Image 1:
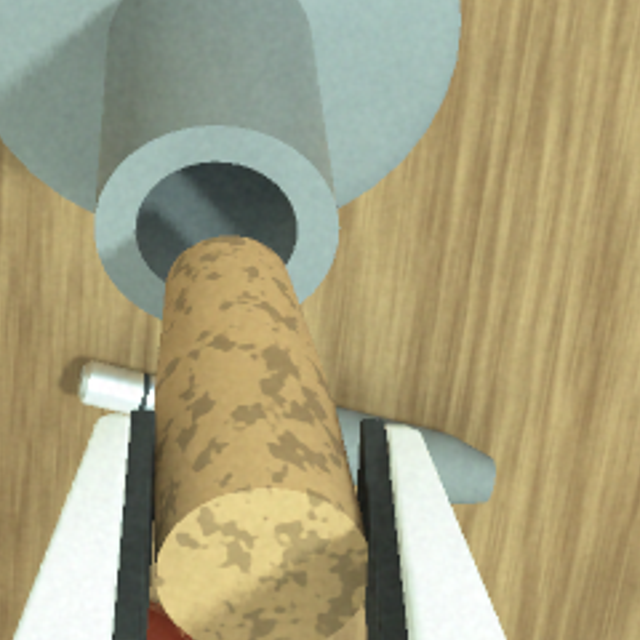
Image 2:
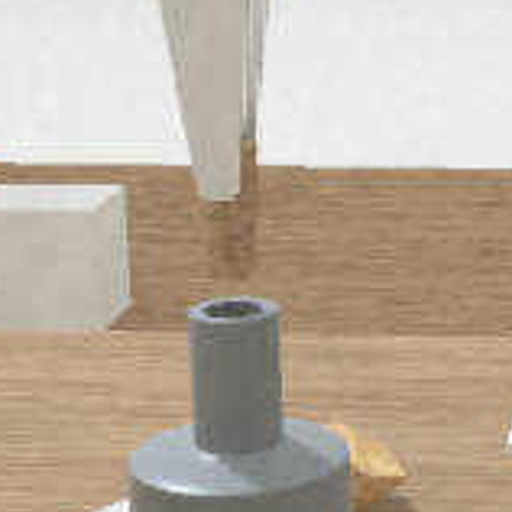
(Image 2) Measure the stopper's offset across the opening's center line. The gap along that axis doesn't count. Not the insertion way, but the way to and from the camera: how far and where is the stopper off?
0.8 mm too far from the camera

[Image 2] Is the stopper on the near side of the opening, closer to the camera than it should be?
No

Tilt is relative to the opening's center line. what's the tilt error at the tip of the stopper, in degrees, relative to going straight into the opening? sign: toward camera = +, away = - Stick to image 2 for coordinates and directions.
+2.8°
